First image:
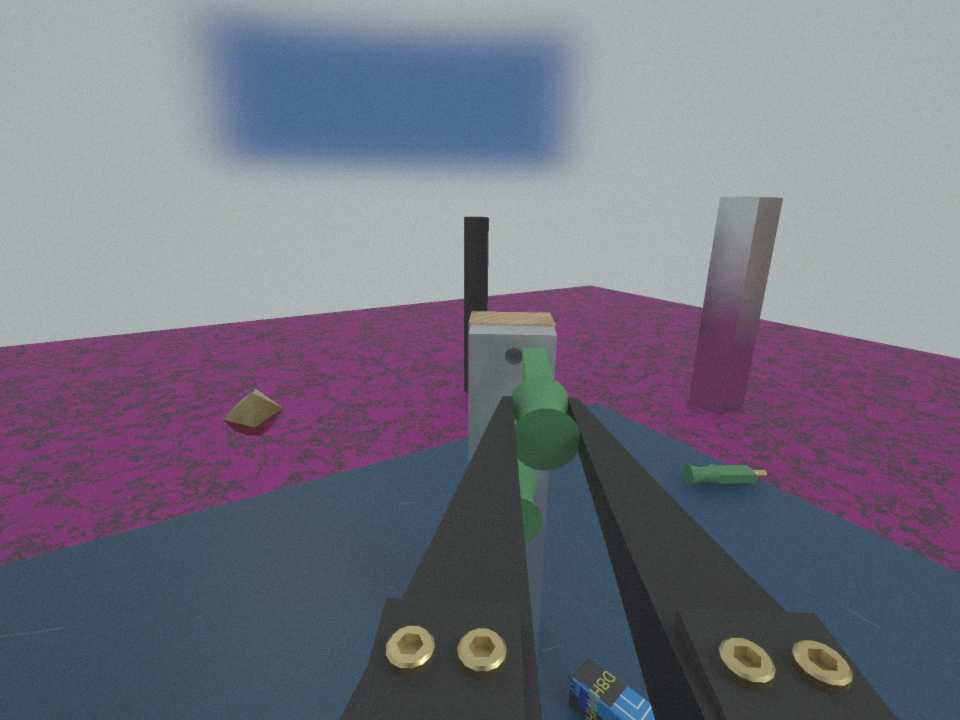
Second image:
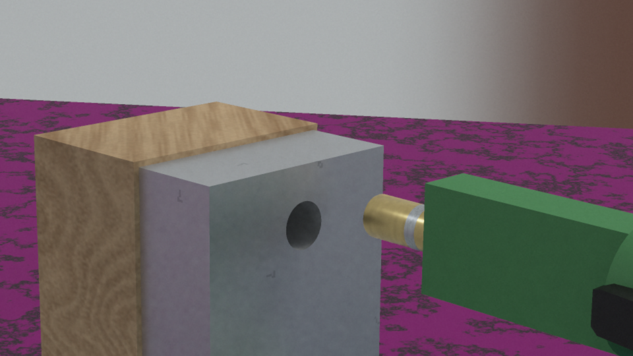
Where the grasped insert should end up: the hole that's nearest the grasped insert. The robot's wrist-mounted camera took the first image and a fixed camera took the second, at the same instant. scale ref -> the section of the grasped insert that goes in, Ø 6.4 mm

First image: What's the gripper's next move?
Shift the grasped insert 6.8 mm left and 0.8 mm away from the camera. Then slide it straight in.
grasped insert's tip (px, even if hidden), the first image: (531, 358)
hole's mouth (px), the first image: (513, 356)
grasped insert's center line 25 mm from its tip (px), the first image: (535, 381)
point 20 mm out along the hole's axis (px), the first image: (515, 372)
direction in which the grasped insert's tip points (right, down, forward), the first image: [0.05, -0.31, 0.95]
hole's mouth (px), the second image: (303, 225)
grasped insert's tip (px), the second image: (377, 215)
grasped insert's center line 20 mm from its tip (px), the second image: (486, 245)
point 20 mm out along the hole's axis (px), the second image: (408, 255)
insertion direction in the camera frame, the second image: [-0.72, -0.18, 0.67]
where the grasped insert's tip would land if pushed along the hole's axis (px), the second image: (334, 204)
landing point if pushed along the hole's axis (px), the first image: (529, 351)
